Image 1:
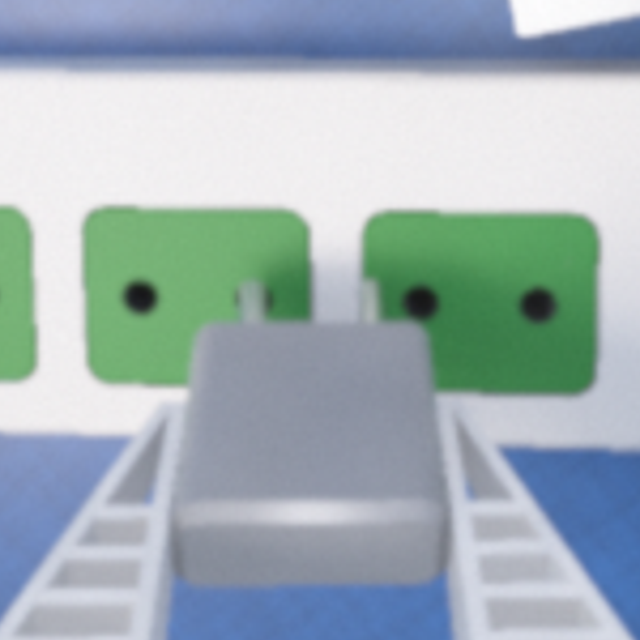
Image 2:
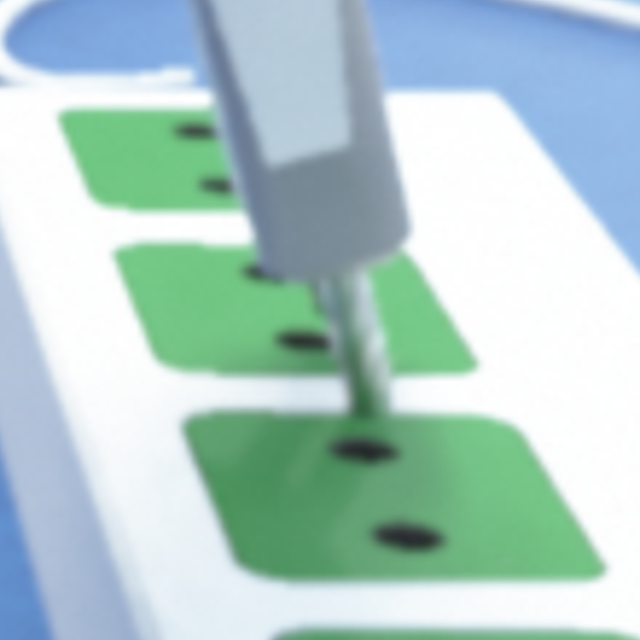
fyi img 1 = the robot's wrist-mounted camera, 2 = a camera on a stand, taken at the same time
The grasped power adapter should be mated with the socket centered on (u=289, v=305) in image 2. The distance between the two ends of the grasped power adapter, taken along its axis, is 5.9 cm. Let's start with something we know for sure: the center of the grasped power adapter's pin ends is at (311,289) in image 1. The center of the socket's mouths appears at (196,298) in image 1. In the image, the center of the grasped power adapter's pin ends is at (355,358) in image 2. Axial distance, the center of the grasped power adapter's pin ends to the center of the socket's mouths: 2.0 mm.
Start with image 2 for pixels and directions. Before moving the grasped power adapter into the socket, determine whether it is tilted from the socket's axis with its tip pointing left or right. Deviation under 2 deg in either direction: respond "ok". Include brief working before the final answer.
Tip at (355,358)
10 mm back along its center line: (333,264)
If it were straight, that would be at (364,255)
The difference has a component of 30.2 px left
At about 11.21 px/mm, that's 30.2 / 11.21 = 2.7 mm
Its rear end leans asin(2.7 / 10) = 16° that way, so its tip points right
Answer: right

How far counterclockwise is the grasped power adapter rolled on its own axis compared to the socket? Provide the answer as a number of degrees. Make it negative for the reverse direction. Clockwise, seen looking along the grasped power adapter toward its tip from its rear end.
-2

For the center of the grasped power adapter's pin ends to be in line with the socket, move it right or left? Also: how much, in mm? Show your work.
Tip at (355,358), socket at (289,305)
Gap along the axis ≈ 2.0 mm
Pushed straight in, it lands at (353,378)
Its miss has a component of 70.1 px right
Scale that way ≈ 10.78 px/mm
Offset = 70.1 / 10.78 = 6.5 mm
Answer: left, 6.5 mm

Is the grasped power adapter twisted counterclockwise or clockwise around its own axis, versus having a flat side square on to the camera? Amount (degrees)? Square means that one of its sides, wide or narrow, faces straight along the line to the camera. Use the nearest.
counterclockwise, 3 deg

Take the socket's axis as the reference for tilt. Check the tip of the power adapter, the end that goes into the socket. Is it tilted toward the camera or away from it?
Away from it

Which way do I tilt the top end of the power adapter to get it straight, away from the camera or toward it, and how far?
Away from the camera, 11 degrees

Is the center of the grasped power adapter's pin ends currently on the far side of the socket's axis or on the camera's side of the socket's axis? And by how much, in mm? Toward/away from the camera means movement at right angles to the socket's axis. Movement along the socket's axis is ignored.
camera's side, 18.5 mm
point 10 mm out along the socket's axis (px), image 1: (183,316)
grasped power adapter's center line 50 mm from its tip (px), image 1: (311,503)
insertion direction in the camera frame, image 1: [0.08, -0.16, 0.98]
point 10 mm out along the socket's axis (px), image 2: (297,207)
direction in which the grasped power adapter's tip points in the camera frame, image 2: [0.27, 0.84, 0.47]
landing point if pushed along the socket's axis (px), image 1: (313,286)
